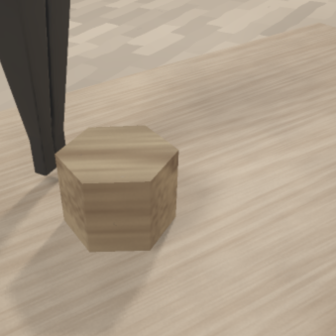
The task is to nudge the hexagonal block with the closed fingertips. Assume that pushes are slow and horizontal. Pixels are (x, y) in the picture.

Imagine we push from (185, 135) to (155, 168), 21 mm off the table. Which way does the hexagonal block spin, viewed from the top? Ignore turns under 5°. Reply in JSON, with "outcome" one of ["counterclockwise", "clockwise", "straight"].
{"outcome": "clockwise"}
